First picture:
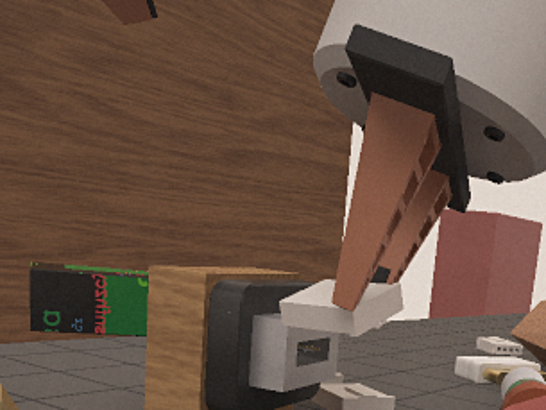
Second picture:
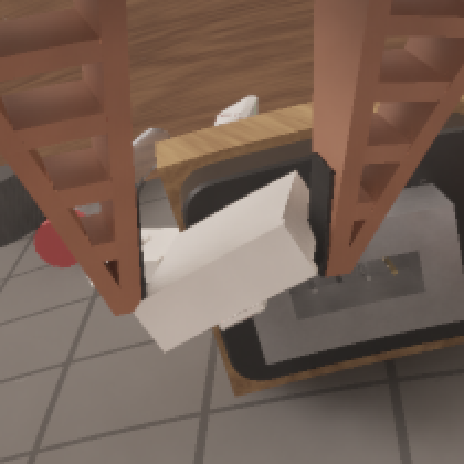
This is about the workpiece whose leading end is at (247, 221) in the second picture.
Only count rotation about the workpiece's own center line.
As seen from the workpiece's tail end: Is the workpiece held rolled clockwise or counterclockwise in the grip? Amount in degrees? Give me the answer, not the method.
counterclockwise, 29°
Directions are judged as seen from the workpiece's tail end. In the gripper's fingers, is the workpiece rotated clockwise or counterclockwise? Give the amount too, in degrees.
counterclockwise, 29°
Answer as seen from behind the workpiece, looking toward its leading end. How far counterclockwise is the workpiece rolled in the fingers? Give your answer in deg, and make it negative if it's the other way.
+29
